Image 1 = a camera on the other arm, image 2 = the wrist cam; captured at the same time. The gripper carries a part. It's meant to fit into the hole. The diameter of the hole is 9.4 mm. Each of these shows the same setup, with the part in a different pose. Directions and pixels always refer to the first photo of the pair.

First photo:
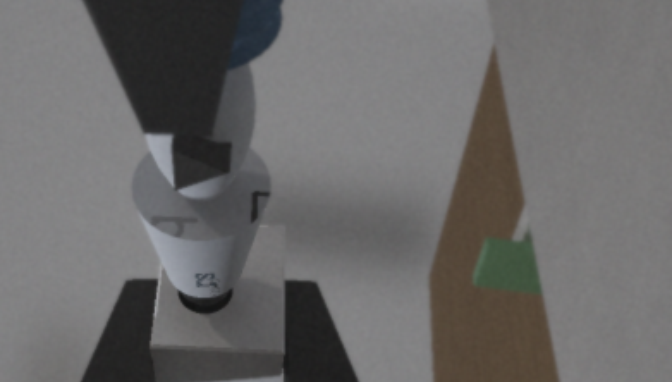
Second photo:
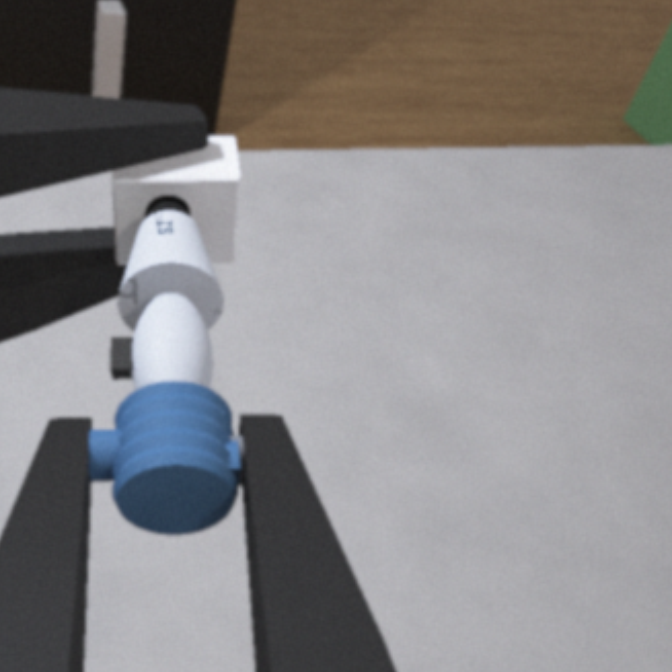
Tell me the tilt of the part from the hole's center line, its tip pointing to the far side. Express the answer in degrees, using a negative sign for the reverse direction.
0
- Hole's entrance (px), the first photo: x=205, y=289
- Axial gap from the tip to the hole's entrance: 0.2 mm

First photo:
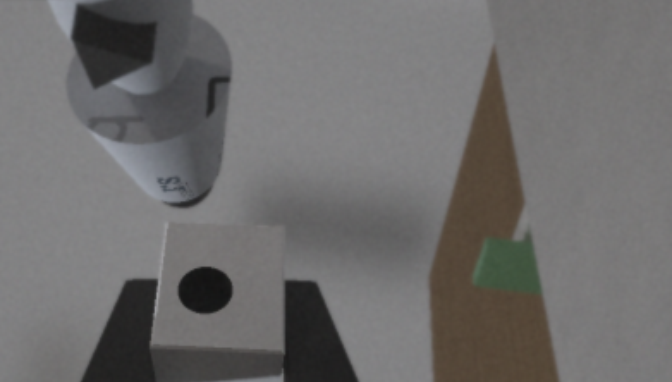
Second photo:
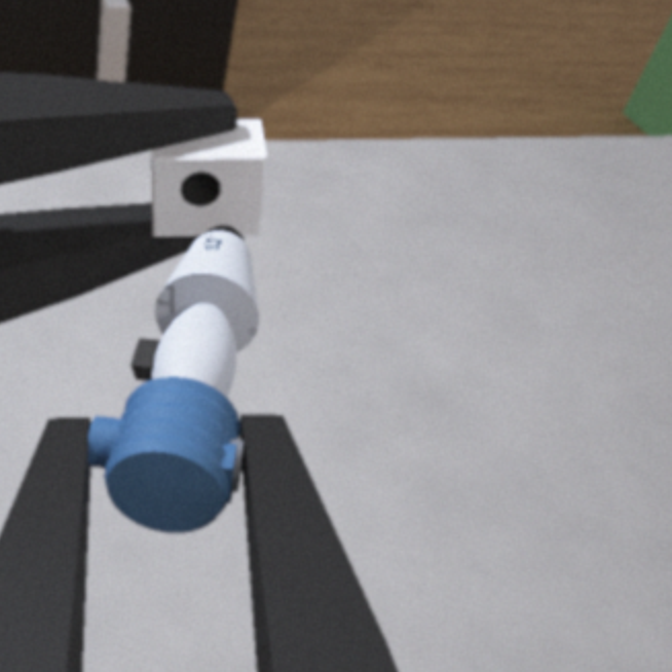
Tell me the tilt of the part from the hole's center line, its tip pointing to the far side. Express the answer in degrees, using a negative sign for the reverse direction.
+10
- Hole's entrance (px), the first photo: x=205, y=289
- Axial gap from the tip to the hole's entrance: 22.0 mm
